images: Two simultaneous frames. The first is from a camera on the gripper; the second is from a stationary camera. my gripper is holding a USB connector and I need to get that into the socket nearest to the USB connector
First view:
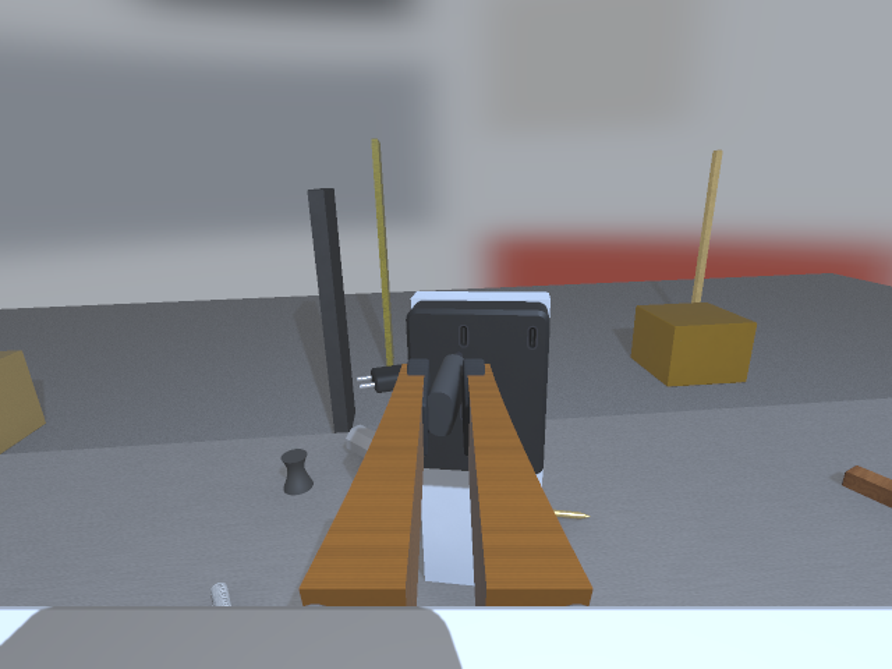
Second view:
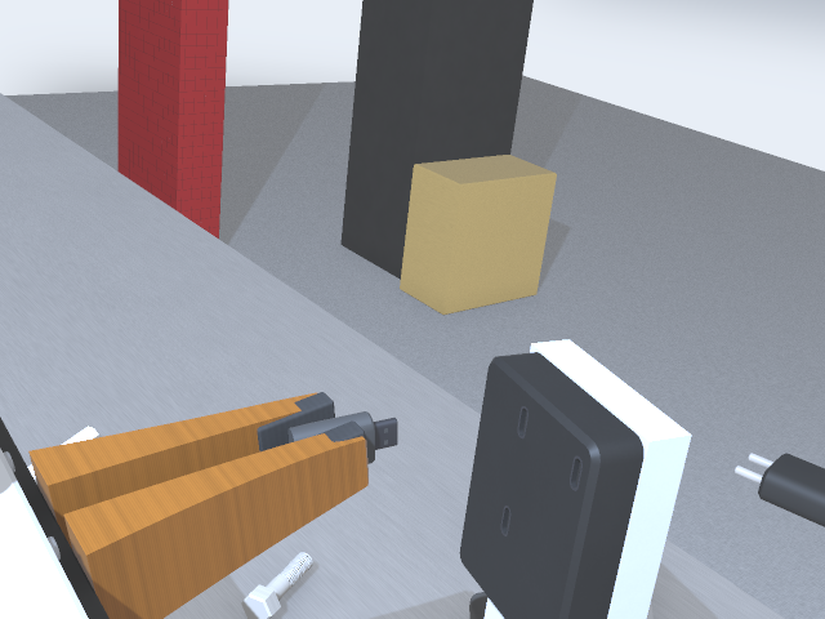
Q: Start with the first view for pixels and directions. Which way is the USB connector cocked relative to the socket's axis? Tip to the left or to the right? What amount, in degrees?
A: Right, 1.1°

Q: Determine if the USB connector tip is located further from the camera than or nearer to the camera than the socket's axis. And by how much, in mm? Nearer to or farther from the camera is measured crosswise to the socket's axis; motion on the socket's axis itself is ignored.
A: Nearer, 5.7 mm

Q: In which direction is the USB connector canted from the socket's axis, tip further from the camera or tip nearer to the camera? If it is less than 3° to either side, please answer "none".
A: Nearer

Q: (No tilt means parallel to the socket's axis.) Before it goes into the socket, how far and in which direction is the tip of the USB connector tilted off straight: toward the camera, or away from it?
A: 8.5° toward the camera
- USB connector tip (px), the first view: x=458, y=363
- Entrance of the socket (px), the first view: x=463, y=336
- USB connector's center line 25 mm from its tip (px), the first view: x=441, y=408
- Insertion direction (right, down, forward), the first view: [0.15, -0.31, 0.94]
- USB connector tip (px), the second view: x=396, y=431
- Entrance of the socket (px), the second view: x=522, y=422
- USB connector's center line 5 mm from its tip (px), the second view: x=378, y=435
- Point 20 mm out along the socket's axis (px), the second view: x=460, y=431
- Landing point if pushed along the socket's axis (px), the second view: x=531, y=412
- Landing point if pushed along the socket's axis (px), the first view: x=471, y=324
